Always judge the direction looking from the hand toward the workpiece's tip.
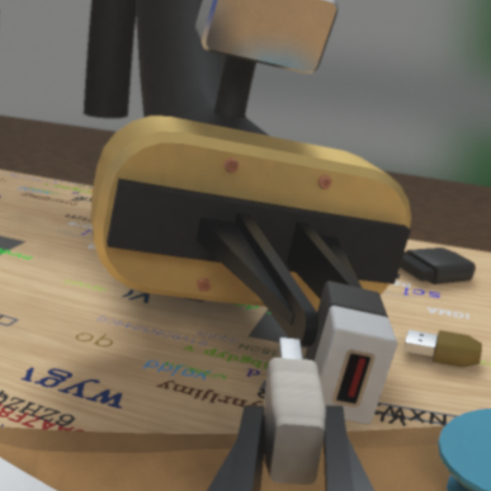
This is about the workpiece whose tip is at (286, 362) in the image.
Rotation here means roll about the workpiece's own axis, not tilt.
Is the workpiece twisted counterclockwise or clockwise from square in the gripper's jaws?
Clockwise

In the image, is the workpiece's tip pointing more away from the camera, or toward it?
Away

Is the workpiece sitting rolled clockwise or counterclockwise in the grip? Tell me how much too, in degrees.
Clockwise, 8°
